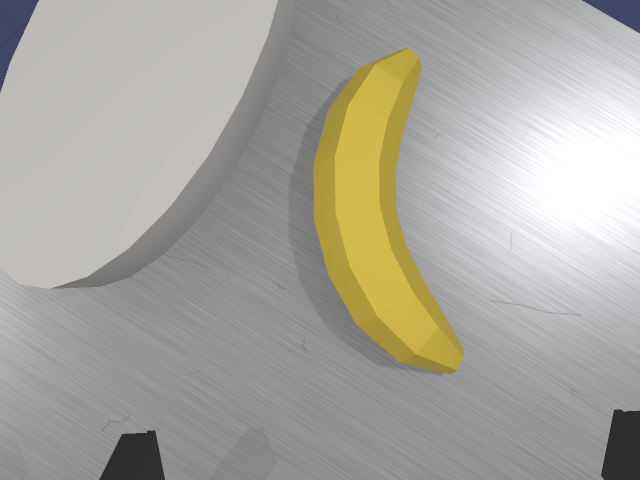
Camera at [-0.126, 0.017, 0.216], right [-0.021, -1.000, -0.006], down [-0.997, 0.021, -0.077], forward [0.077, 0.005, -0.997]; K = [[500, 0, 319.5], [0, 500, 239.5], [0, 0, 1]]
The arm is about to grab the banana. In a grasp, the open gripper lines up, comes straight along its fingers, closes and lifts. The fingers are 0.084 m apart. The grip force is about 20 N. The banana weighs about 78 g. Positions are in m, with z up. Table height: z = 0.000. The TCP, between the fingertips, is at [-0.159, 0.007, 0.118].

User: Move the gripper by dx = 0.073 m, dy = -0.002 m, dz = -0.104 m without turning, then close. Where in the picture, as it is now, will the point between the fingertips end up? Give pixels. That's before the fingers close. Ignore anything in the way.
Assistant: [353, 178]

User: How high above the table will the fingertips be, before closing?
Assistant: 0.014 m

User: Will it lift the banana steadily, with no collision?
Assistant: Yes

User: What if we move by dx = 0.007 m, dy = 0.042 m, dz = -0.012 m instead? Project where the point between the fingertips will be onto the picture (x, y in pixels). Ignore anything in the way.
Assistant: [181, 404]
